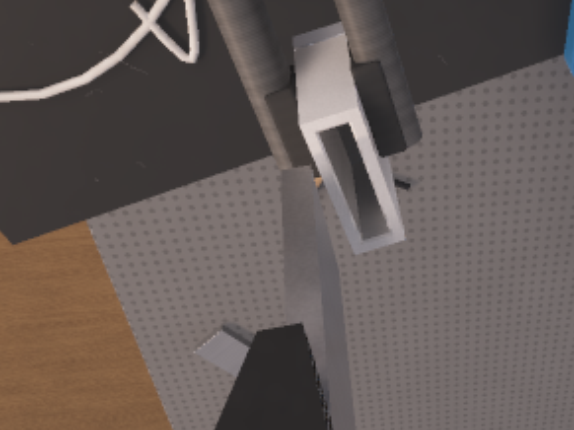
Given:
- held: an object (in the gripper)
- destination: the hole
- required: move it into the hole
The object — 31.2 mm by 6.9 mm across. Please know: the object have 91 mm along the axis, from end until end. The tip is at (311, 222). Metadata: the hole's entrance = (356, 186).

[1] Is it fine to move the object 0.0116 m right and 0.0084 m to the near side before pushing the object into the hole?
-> No. Turn the object 7.8° counterclockwise, as seen from its back end. Then make that move, and push it straight in.
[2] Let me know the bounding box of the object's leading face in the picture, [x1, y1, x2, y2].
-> [280, 164, 338, 274]
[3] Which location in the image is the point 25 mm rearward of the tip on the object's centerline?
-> (316, 289)
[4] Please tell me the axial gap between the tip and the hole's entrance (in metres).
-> 0.0010
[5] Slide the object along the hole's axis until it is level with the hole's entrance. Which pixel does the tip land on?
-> (311, 220)
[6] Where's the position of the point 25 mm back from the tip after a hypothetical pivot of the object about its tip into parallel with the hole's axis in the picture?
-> (316, 289)
